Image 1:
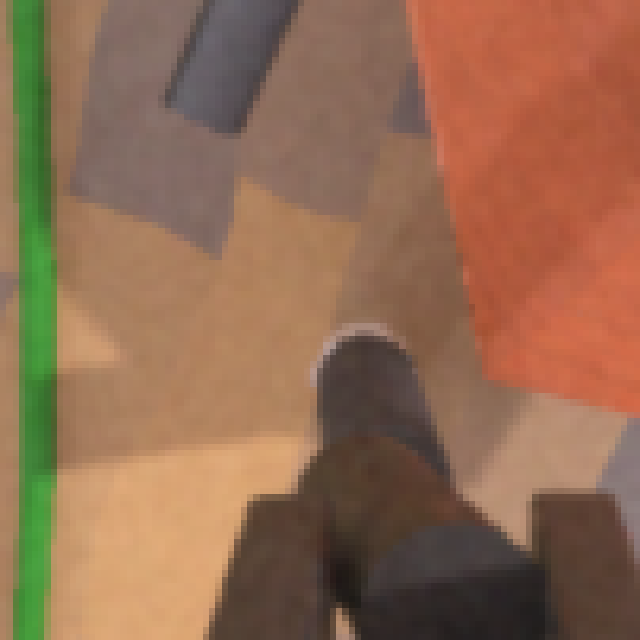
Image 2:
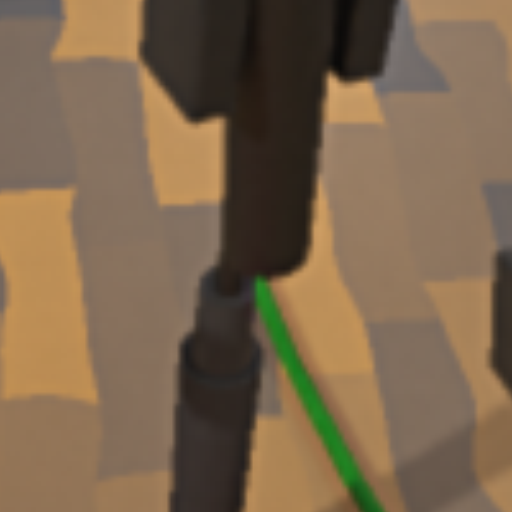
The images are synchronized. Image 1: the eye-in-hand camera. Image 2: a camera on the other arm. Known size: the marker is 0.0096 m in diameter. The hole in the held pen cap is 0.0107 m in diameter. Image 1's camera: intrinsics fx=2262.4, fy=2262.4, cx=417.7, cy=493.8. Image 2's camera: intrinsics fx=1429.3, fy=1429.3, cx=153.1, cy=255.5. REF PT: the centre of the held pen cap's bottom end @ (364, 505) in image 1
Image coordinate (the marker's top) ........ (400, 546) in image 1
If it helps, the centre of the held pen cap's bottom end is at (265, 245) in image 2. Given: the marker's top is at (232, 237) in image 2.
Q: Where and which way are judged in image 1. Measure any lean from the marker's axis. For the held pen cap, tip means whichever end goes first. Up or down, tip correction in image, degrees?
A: Up 3°
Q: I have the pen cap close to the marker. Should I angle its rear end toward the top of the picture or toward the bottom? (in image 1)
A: Bottom
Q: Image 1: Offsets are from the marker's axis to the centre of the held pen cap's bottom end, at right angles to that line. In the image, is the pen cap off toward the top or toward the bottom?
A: Top
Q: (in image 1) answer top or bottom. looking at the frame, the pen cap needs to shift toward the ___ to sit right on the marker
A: bottom
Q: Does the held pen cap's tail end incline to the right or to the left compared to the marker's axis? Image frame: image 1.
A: Right
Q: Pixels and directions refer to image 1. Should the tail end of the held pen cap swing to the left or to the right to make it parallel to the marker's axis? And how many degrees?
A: 5° left
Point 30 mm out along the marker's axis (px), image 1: (417, 632)
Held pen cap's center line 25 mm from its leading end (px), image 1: (399, 549)
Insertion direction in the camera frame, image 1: [-0.05, -0.19, 0.98]
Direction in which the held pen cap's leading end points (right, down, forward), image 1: [-0.13, -0.13, 0.98]
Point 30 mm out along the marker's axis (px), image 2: (248, 73)
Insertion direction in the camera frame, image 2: [-0.02, 0.68, 0.73]
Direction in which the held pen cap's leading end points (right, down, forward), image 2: [0.02, 0.61, 0.79]
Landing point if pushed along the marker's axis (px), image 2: (265, 249)
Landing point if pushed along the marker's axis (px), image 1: (364, 503)
